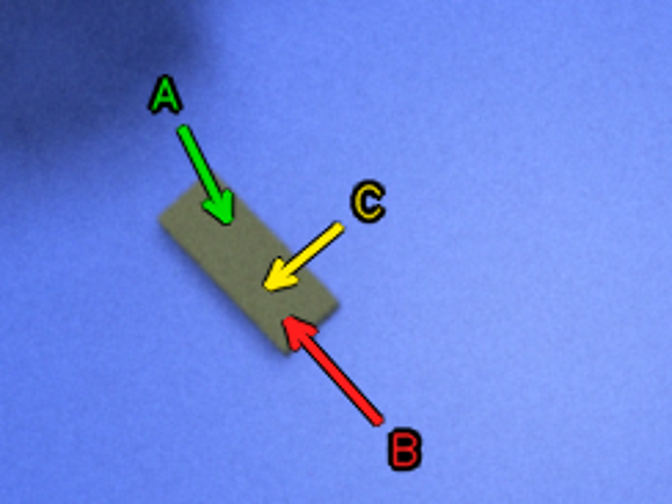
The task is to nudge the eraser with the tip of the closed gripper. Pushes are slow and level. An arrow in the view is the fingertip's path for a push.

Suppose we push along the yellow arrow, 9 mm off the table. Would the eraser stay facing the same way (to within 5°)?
No.
